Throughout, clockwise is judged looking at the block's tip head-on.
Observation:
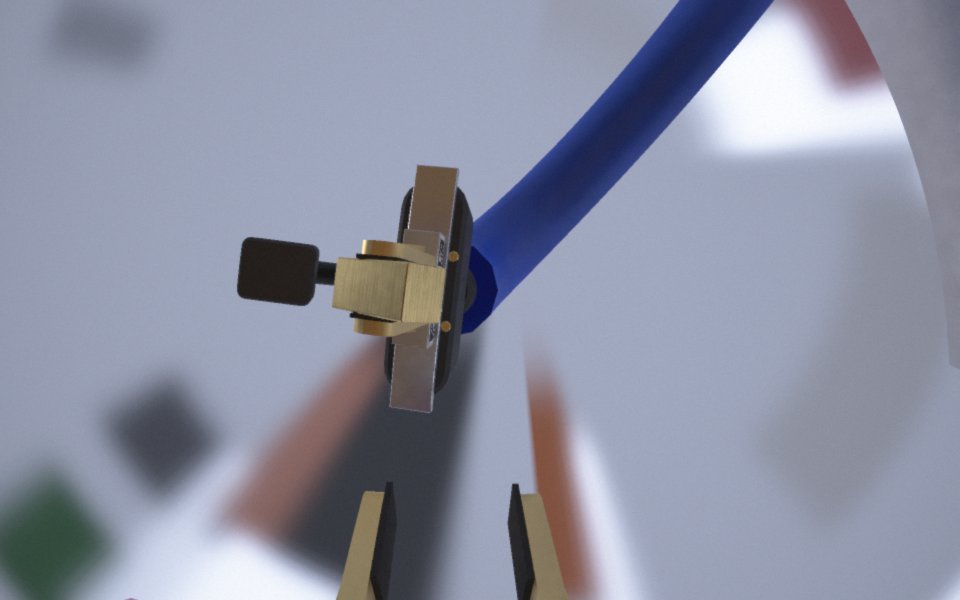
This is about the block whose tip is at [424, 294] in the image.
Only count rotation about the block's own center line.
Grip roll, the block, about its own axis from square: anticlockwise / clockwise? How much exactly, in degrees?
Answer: clockwise, 0.8°

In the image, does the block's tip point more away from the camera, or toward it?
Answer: toward
